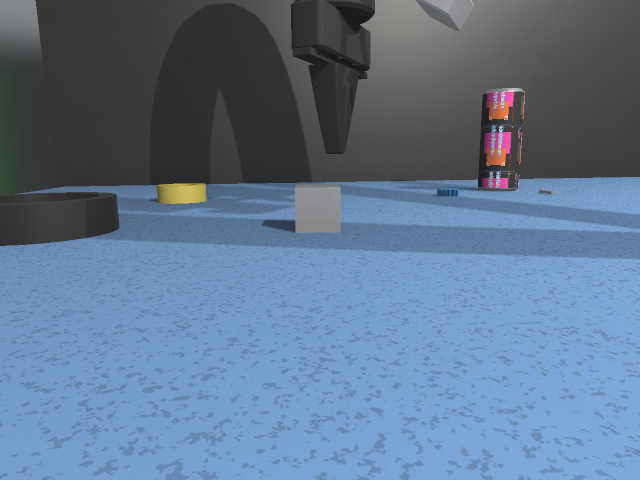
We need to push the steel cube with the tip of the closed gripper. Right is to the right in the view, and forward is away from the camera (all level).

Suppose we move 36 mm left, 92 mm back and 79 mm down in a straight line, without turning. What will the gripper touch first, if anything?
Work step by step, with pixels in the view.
Path of the gripper's tip: (335, 153) to (294, 256)
Height above the table: 52 mm to -27 mm
After 84 mm, a finger hits the table at (317, 217).
Answer: The table
